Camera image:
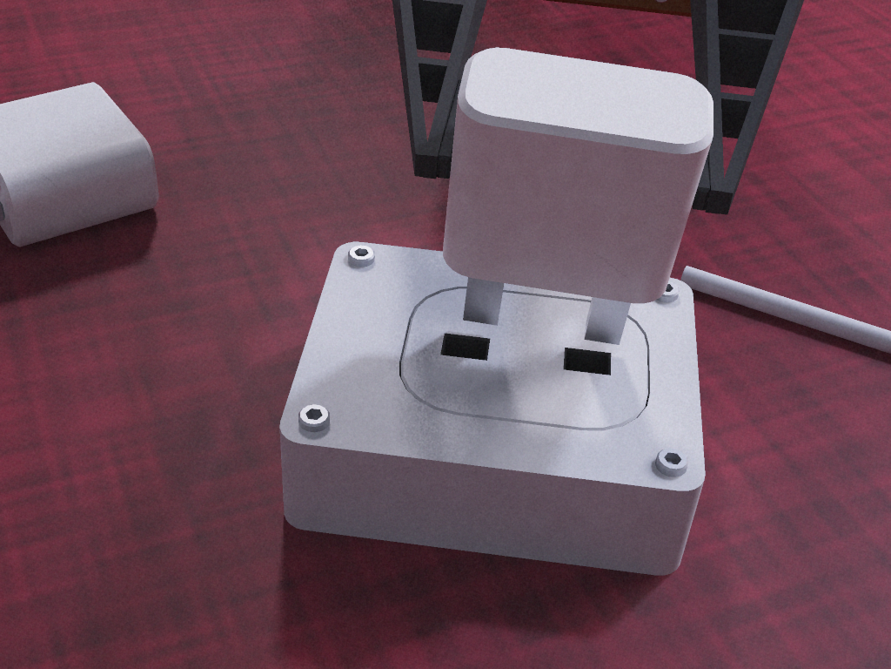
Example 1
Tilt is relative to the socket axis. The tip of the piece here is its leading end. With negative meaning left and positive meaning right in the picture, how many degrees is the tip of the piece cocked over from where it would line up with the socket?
-2°

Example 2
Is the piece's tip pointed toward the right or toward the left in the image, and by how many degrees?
Toward the left, 2°

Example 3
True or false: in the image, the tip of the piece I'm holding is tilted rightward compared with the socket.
False

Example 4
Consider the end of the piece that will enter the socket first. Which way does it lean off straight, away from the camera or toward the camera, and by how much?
Away from the camera, 8°

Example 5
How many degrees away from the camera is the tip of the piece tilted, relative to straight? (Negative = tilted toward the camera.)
8°

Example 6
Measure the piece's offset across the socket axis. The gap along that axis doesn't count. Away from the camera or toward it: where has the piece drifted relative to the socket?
Away from it

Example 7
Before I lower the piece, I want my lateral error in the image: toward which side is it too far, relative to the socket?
The right.

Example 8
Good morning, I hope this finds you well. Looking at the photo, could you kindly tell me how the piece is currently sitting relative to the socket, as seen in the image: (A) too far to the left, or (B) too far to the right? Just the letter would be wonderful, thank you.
B
